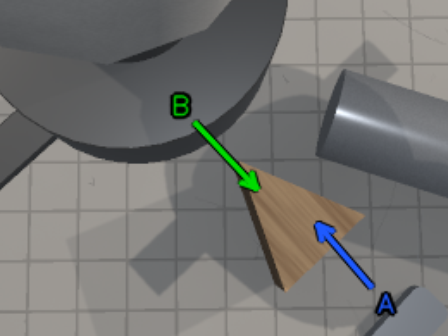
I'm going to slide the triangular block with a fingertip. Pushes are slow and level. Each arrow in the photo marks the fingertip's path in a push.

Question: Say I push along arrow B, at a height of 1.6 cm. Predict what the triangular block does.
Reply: It slides along with almost no turn.
